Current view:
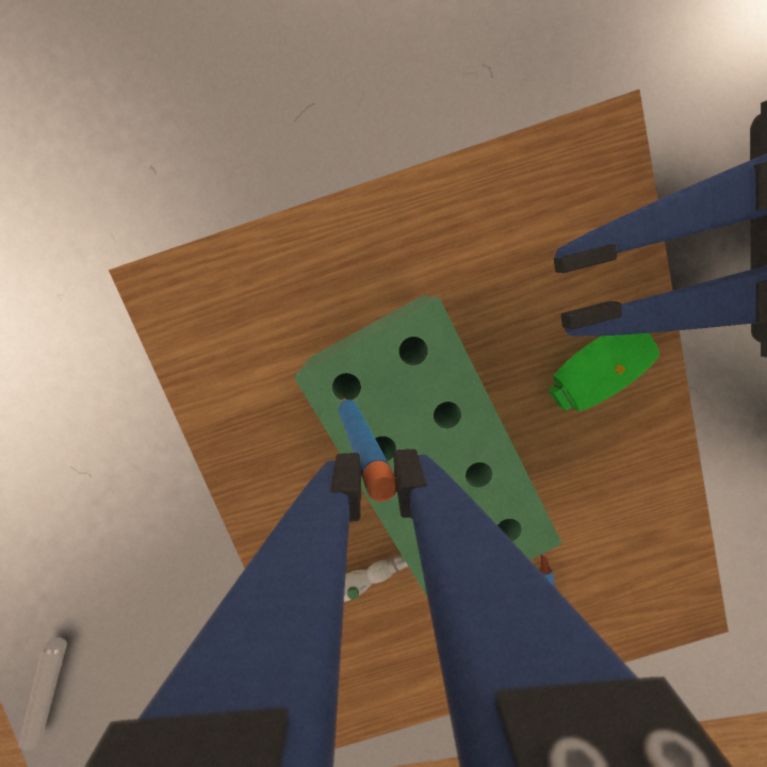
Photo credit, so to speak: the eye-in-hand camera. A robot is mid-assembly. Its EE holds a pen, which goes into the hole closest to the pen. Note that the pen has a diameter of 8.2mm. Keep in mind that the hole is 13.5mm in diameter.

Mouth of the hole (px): (346, 387)
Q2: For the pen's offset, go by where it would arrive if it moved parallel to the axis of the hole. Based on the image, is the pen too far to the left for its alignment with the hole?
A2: Yes
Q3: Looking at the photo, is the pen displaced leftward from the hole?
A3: Yes
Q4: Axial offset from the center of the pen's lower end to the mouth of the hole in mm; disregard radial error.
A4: Can't tell exactly from nearly end-on: about 2 to 23 mm. A side view would settle it.
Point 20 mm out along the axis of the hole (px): (344, 397)
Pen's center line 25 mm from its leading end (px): (350, 414)
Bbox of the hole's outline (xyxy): [332, 373, 360, 400]
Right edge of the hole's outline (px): (360, 387)
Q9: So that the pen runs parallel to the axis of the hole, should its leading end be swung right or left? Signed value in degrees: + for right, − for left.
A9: 9
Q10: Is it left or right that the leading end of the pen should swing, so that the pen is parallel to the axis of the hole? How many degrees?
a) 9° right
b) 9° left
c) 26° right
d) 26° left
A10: a
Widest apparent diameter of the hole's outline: 29 px
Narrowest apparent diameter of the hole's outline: 28 px
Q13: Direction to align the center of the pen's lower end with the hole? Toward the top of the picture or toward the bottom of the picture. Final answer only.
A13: Up
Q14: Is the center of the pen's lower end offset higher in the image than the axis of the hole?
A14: No
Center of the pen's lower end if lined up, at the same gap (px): (345, 391)
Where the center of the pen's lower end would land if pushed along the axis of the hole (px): (344, 395)
